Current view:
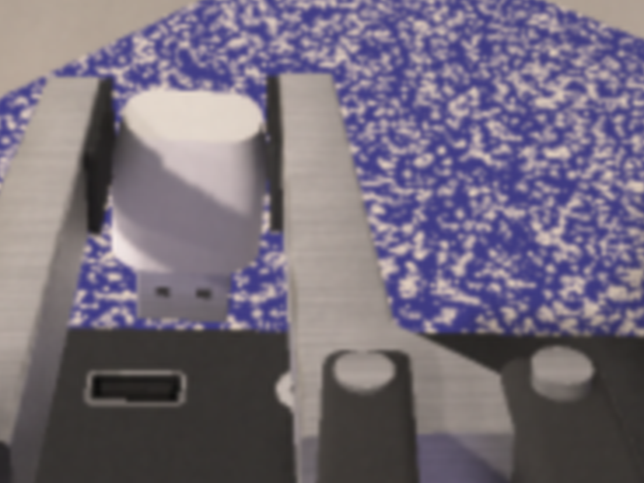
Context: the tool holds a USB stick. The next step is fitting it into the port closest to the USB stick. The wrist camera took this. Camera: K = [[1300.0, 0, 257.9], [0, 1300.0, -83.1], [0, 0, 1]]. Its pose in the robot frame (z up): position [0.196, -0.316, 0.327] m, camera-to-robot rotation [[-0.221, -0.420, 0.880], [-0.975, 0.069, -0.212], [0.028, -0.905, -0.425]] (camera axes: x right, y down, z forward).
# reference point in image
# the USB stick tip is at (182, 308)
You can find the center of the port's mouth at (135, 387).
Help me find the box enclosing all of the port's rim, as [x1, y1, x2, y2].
[88, 373, 182, 402]
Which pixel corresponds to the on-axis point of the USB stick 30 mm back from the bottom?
(191, 140)
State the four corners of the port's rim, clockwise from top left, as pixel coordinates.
(92, 373), (182, 374), (180, 402), (88, 401)
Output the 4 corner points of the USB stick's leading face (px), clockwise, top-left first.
(138, 292), (228, 296), (227, 324), (135, 320)
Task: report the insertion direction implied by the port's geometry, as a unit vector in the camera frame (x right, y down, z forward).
[-0.03, 0.90, 0.42]
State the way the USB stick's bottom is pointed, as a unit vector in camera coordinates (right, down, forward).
[-0.07, 0.83, 0.55]
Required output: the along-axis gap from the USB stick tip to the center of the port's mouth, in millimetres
16.3 mm
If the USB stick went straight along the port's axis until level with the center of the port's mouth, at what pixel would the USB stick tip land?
(182, 400)
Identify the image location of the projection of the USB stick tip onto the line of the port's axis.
(134, 296)
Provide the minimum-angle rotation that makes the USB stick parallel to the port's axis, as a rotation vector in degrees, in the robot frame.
[-1, 8, 0]
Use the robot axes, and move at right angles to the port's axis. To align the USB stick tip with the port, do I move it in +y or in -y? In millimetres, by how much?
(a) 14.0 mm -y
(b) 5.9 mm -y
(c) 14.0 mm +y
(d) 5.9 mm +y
d
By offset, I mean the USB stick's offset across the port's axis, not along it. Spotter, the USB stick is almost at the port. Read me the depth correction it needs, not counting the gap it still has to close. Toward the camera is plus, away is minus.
-2.6 mm
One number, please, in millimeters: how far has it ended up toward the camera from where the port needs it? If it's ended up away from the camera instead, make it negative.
+2.6 mm
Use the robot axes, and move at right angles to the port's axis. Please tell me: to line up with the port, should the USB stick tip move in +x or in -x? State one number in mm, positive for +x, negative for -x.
3.5
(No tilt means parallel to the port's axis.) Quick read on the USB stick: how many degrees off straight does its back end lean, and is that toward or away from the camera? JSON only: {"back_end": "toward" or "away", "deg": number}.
{"back_end": "toward", "deg": 8}
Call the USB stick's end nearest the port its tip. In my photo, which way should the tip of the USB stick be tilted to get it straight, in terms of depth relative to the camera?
Toward the camera
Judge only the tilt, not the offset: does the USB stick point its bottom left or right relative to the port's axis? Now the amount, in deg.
left, 2 degrees
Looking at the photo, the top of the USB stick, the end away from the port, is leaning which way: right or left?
right
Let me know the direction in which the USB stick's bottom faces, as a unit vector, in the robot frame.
[0.15, 0.01, -0.99]
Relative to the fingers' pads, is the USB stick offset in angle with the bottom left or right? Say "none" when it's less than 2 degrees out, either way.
left
